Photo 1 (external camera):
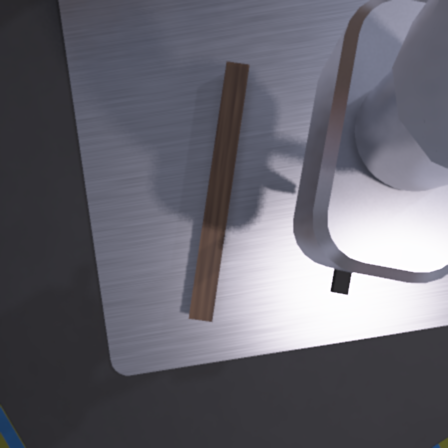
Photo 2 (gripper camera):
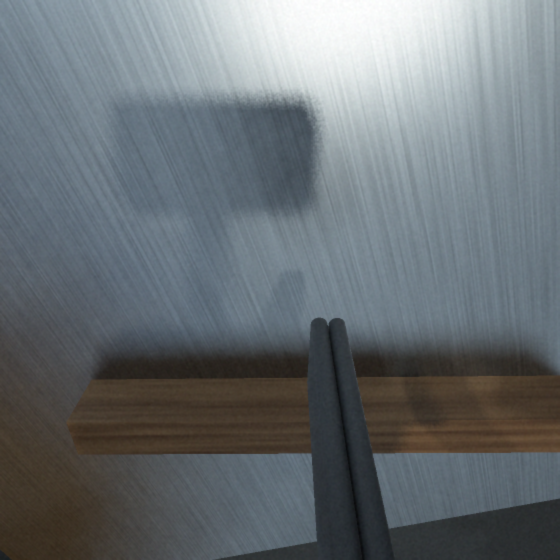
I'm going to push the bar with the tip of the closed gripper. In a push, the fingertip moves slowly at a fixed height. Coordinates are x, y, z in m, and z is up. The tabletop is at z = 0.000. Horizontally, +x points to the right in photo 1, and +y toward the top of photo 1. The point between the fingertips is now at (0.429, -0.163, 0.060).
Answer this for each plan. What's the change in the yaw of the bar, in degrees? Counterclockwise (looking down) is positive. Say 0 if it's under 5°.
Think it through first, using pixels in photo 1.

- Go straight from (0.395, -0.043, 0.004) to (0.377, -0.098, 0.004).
Center of mass: (219, 191)
Path: (263, 62) to (242, 124)
The line of the push goes through the center of mass.
That leaves almost no lever to turn it.
Answer: 0
